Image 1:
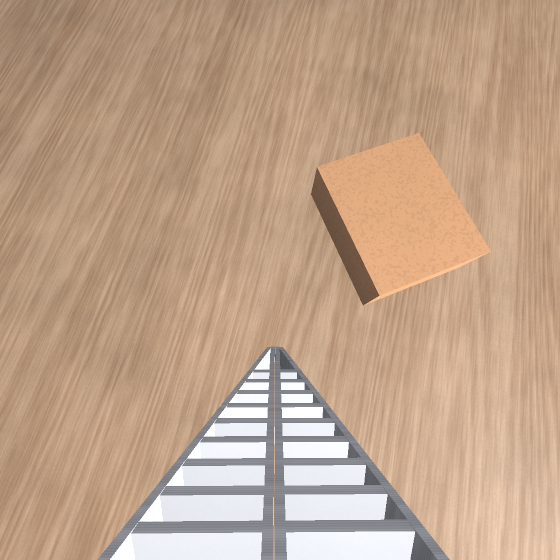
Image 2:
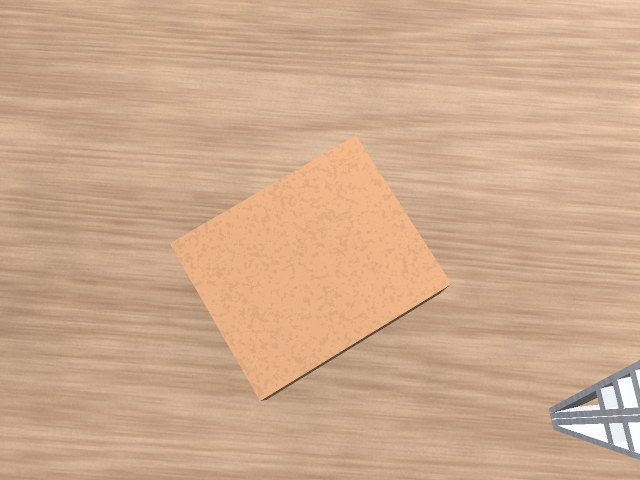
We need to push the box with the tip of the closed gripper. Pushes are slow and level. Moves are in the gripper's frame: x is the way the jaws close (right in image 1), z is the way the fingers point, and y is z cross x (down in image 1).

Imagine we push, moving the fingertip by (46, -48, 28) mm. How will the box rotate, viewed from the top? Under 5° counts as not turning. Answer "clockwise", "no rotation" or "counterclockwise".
no rotation

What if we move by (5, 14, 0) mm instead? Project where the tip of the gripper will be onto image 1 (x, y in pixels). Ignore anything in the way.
(285, 386)

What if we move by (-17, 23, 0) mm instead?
(238, 403)

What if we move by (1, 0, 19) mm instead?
(277, 337)
